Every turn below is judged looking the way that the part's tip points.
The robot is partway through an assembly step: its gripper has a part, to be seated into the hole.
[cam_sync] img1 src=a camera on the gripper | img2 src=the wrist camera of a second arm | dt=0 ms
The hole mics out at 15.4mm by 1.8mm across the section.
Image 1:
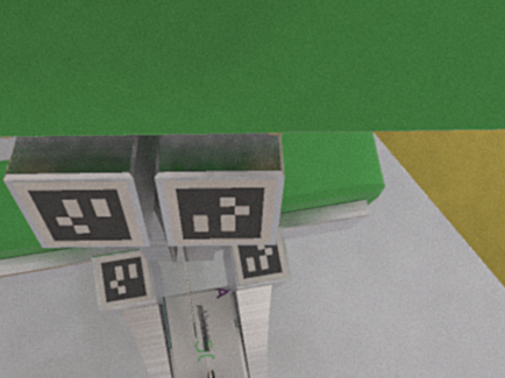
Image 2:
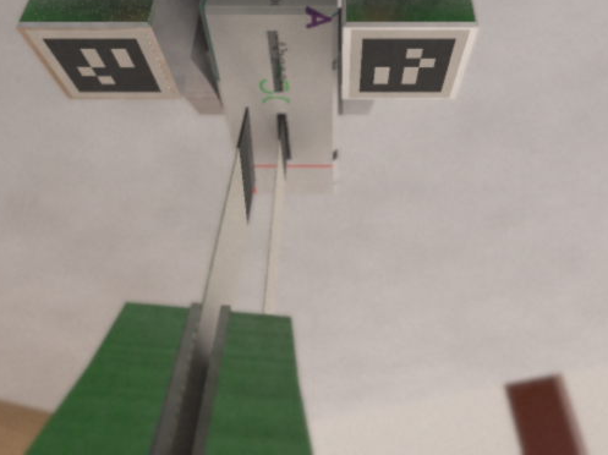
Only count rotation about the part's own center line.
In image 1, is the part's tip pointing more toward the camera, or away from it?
Away
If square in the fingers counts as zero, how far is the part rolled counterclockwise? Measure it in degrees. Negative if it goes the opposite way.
9
